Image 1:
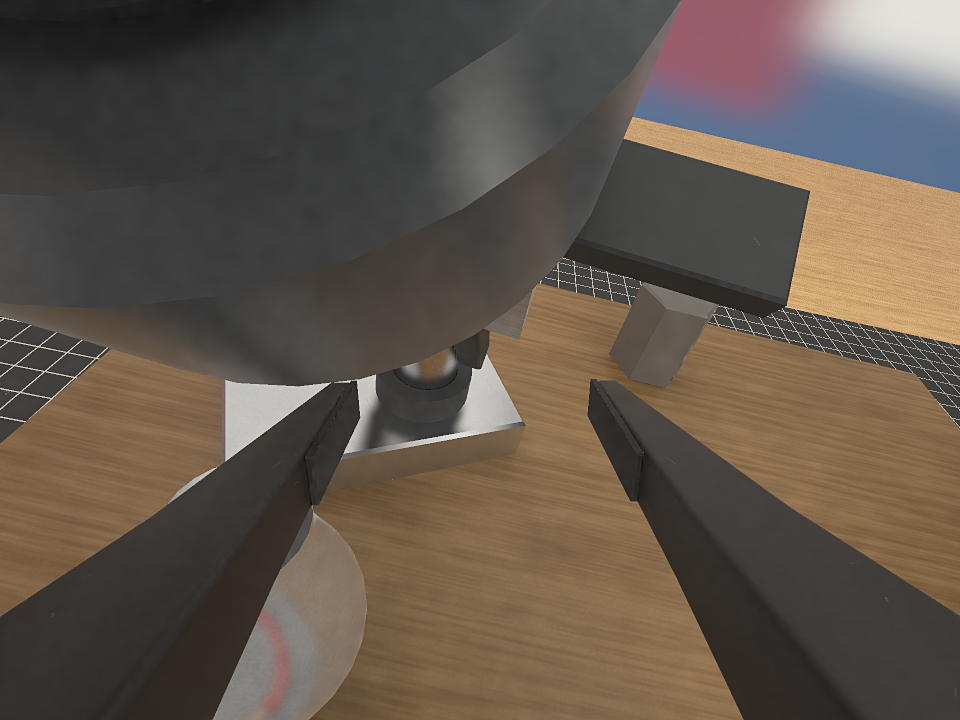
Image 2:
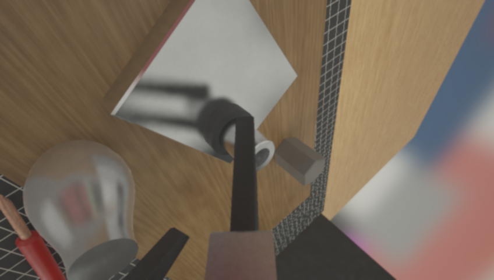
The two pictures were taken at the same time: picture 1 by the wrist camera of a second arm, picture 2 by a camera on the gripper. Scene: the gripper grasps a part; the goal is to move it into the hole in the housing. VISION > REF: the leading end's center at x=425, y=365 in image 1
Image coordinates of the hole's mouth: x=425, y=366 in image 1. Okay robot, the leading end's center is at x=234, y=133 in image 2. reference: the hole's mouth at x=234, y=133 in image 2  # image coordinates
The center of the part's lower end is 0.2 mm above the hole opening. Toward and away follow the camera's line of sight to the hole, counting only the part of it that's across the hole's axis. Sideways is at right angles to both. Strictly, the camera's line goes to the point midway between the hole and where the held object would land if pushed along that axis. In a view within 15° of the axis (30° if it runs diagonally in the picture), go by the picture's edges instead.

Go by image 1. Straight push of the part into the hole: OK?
Yes. It's lined up and straight, so guide it straight in.
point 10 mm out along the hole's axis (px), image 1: x=428, y=346
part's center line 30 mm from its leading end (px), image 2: x=260, y=157
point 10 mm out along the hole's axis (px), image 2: x=242, y=140
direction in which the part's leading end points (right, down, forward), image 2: [-0.61, -0.52, 0.60]
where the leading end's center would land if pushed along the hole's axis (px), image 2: x=233, y=133
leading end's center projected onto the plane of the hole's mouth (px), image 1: x=425, y=366
